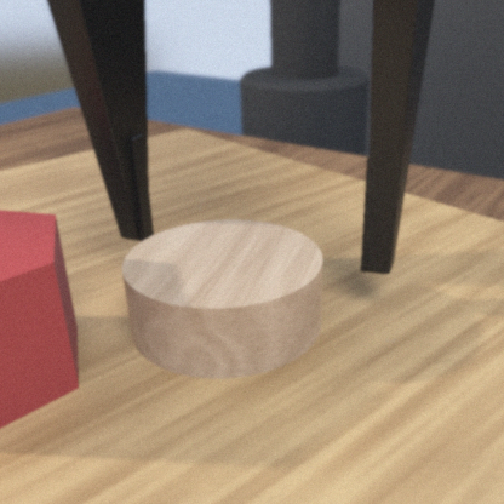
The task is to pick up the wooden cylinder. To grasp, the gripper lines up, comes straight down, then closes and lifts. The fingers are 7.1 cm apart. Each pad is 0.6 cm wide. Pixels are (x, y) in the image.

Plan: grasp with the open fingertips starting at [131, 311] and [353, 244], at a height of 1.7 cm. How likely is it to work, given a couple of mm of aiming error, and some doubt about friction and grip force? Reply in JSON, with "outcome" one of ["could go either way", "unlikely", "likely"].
{"outcome": "likely"}
